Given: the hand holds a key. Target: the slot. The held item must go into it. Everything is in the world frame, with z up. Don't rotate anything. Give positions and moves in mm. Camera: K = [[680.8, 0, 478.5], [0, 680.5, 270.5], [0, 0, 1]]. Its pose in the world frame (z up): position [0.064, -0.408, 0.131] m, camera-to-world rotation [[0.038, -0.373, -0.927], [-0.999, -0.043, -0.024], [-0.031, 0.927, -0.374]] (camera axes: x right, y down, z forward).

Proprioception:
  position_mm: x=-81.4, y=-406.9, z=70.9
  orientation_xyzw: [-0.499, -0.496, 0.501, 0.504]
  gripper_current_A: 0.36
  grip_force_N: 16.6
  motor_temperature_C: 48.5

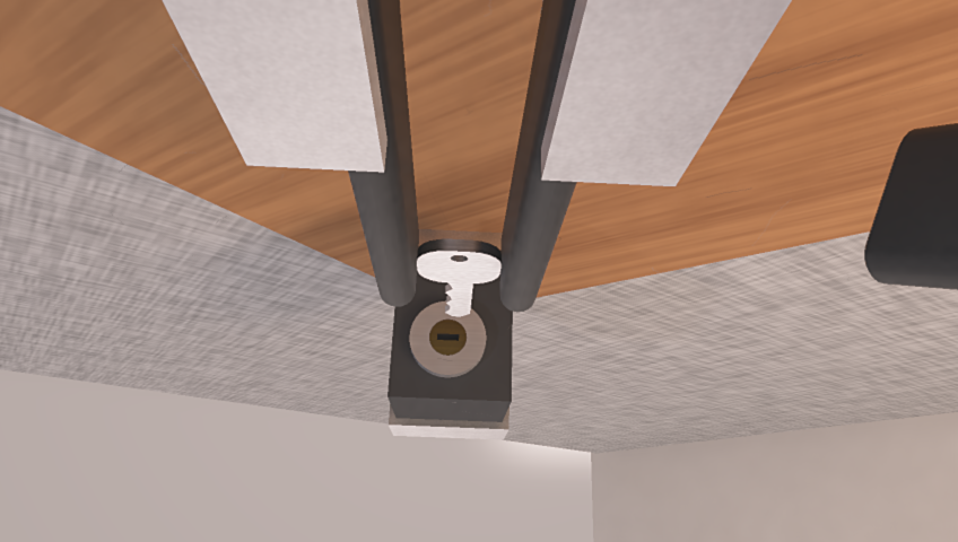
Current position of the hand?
x=-81.4, y=-406.9, z=70.9
